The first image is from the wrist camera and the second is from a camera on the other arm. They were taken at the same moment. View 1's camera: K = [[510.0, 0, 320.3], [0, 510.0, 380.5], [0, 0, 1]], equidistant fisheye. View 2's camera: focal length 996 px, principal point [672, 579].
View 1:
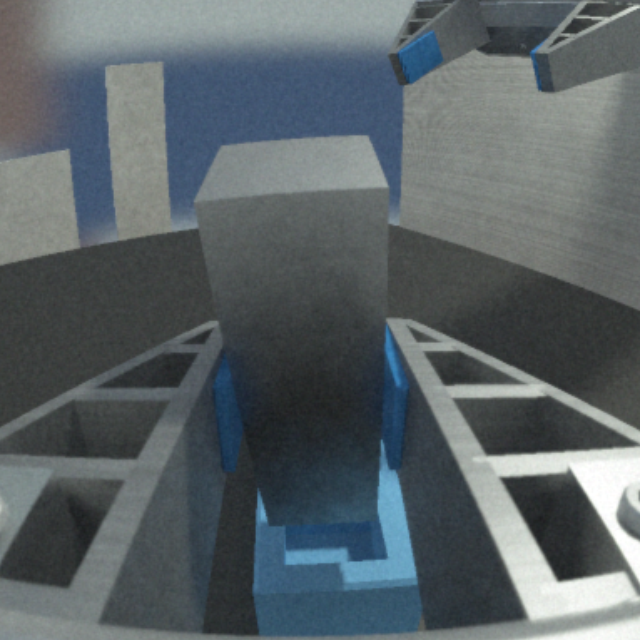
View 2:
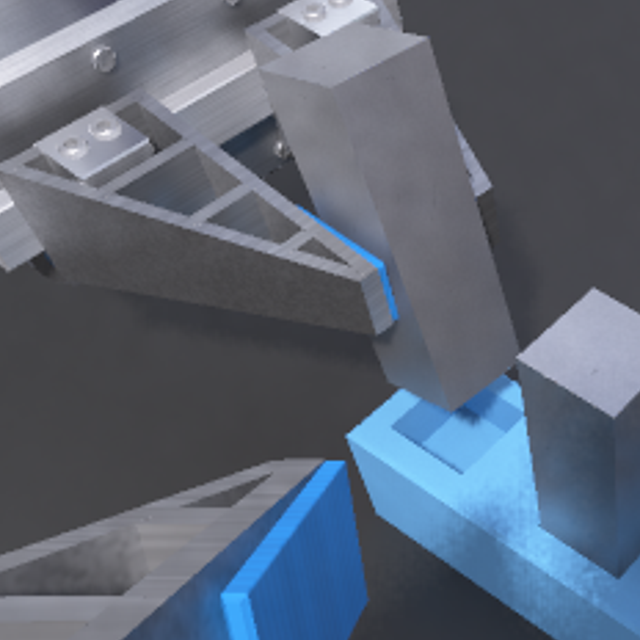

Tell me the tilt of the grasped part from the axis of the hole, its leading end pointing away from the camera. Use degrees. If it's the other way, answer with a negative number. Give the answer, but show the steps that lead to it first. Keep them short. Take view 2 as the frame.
Leading end at [455, 370]
50 mm back along its center line: [386, 176]
If it were straight, that would be at [417, 204]
The difference has a component of 40.0 px further from the camera
At about 3.23 px/mm, that's 40.0 / 3.23 = 12.4 mm
Its upper end leans asin(12.4 / 50) = 14° that way, so its leading end points nearer to the camera
So: -14
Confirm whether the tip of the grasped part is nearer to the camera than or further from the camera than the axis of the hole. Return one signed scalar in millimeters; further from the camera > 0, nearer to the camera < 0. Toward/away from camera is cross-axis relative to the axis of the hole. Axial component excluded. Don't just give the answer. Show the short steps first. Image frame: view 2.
View 2: leading end at [455, 370], hole at [458, 420]
View 1: leading end at [321, 480], hole at [332, 526]
Let g be the gap along the axis, d the offset away from view 2's camera, and s the offset to the right in view 2
s ≈ 2.0 mm
In view 2 it looks 12.0 mm out along the axis: 0.64 g + 0.77 d = 12.0
In view 1 it looks 10.7 mm out along the axis: 0.71 g - 0.59 d + 0.37 s = 10.7
Solving: g = 16.0 mm, d = 2.3 mm
So: +2.3
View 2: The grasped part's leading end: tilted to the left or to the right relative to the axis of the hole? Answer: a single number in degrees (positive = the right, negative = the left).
+6
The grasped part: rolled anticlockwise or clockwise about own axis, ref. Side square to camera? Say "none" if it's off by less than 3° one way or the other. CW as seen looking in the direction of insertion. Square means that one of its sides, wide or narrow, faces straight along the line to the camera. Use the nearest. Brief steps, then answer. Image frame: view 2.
Across its leading end, its midline runs from [419, 397] to [489, 345]
Square to the camera, that would run from [408, 385] to [501, 356]
So it's rolled about 31° anticlockwise
So: Anticlockwise
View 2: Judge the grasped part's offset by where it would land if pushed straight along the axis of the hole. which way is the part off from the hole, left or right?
right
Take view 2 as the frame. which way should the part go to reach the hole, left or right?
left
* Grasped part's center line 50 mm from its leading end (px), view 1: [304, 303]
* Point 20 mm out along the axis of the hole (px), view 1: [333, 465]
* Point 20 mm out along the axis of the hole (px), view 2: [446, 367]
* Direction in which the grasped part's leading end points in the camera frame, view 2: [0.13, 0.67, 0.74]
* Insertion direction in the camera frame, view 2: [-0.03, 0.50, 0.87]
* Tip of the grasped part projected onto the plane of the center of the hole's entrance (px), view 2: [464, 412]
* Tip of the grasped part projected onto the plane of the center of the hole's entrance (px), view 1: [321, 528]
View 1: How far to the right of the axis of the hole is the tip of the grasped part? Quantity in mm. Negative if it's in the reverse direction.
-2.9
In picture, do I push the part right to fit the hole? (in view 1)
Yes
